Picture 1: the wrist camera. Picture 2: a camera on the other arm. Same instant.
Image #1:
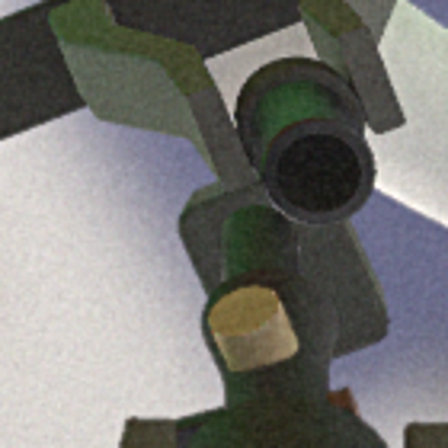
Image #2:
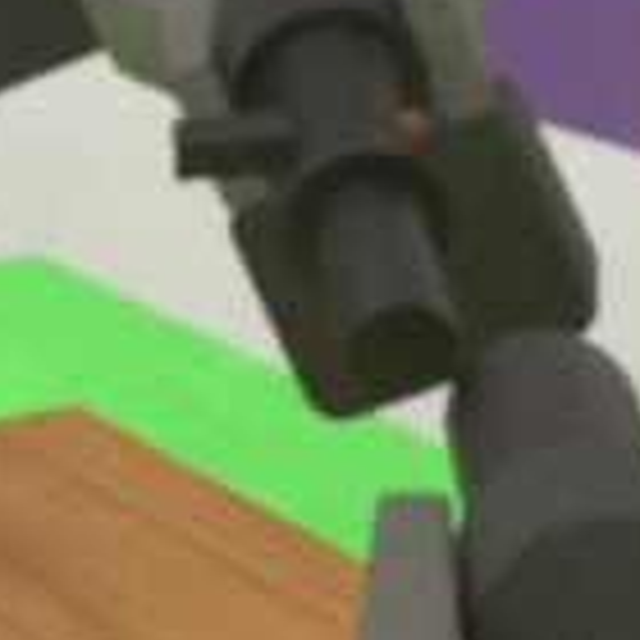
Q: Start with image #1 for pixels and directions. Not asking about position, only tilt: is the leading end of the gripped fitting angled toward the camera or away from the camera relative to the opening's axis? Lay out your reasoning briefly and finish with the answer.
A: Leading end at (257, 235)
30 mm back along its center line: (281, 428)
If it were straight, that would be at (284, 366)
The difference has a component of 63.7 px away from the camera
At about 10.92 px/mm, that's 63.7 / 10.92 = 5.8 mm
Its rear end leans asin(5.8 / 30) = 11° that way, so its leading end points toward the camera
Answer: toward
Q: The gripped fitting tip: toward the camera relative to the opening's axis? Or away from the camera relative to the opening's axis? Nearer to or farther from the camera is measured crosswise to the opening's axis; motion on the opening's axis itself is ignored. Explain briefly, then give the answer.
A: Leading end at (257, 235), opening at (318, 173)
Gap along the axis ≈ 4.5 mm
Pushed straight in, it lands at (254, 220)
Its miss has a component of 30.6 px away from the camera
Scale that way ≈ 8.56 px/mm
Offset = 30.6 / 8.56 = 3.6 mm
Answer: away
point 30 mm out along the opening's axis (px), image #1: (361, 284)
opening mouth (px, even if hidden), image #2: (541, 417)
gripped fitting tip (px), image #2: (402, 352)
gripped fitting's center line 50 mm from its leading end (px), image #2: (312, 29)
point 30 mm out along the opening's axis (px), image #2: (482, 240)
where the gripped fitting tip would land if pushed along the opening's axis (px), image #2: (407, 383)
